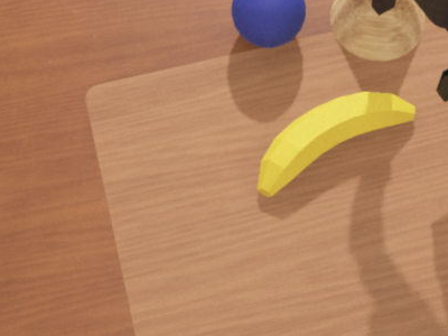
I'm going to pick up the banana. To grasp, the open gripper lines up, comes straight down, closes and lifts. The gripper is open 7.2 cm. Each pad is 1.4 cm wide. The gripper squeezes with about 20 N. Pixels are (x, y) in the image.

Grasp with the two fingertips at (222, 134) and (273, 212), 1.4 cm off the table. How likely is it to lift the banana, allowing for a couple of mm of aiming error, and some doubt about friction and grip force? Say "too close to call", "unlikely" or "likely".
unlikely
